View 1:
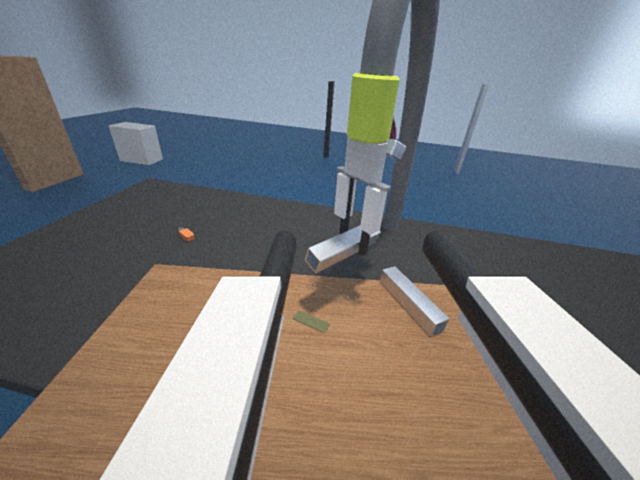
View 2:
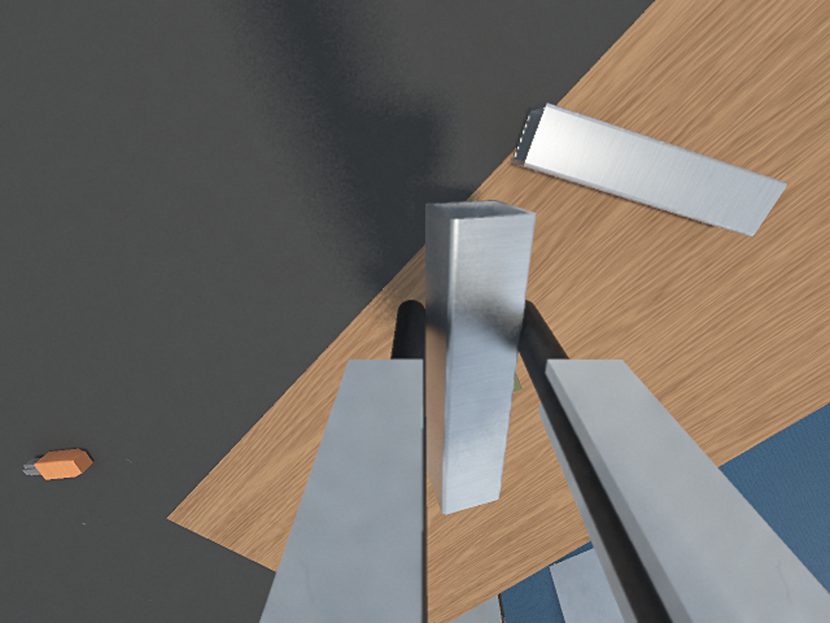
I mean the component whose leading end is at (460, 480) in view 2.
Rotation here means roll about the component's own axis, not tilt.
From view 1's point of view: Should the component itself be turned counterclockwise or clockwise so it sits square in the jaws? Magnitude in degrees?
17 degrees counterclockwise
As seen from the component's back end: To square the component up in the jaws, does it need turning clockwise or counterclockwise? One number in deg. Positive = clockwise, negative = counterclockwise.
+17
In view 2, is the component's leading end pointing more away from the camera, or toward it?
away
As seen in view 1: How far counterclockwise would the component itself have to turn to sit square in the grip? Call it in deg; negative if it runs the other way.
+17
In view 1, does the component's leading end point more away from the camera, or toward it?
toward
